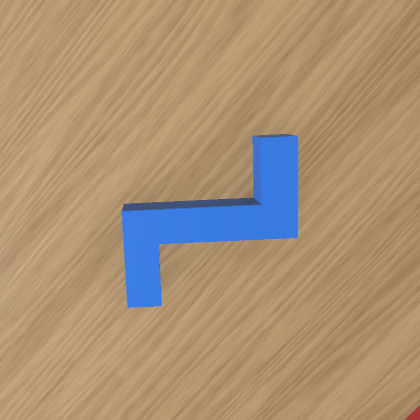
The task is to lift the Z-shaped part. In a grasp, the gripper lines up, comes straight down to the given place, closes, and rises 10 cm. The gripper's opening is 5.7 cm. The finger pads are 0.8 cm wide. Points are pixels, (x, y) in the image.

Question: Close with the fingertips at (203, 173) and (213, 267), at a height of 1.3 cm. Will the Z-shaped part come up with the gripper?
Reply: Yes
